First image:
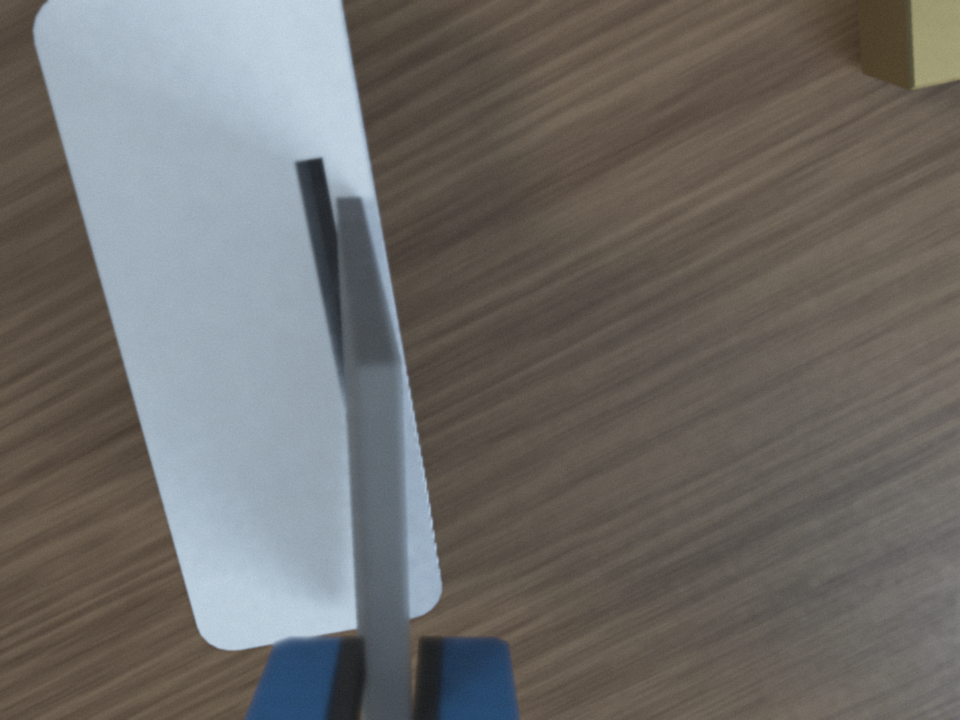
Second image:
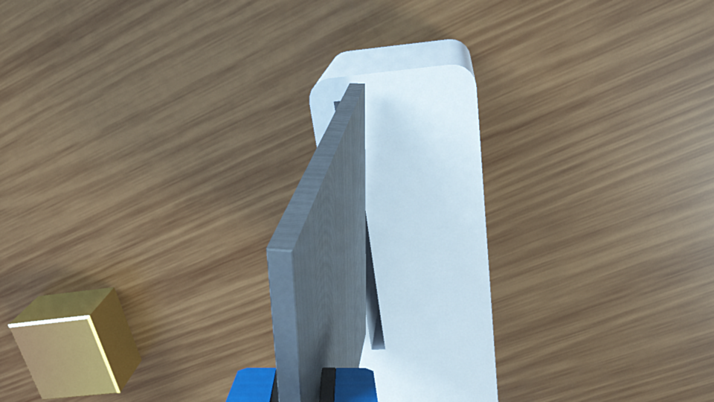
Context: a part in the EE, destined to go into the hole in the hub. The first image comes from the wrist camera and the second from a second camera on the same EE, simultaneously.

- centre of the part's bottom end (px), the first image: (359, 432)
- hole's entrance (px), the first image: (354, 392)
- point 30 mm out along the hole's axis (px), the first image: (357, 491)
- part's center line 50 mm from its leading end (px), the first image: (378, 611)
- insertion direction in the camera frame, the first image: [-0.11, -0.37, 0.92]
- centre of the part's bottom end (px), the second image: (358, 219)
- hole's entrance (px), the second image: (361, 234)
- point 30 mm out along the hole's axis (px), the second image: (345, 297)
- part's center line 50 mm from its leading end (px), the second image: (320, 352)
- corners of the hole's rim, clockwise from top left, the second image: (333, 101), (349, 99), (385, 349), (371, 350)
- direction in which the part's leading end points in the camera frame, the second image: [0.14, -0.46, 0.88]
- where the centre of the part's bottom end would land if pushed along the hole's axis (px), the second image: (359, 215)
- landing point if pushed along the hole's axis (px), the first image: (358, 425)
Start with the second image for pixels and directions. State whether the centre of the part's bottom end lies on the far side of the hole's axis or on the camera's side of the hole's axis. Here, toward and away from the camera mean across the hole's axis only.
camera's side
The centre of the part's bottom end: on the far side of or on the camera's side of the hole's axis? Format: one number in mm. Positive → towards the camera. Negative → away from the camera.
5
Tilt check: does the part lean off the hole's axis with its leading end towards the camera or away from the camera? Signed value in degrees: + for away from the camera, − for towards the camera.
-4
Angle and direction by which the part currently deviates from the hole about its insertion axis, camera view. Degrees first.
8° clockwise
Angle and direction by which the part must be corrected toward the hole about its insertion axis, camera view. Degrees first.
8° counterclockwise
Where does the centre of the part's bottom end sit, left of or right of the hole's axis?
left
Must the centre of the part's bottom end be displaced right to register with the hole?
yes
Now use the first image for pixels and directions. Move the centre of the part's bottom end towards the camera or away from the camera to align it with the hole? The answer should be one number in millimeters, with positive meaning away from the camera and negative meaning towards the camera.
-5
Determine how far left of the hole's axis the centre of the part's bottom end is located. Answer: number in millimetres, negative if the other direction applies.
0
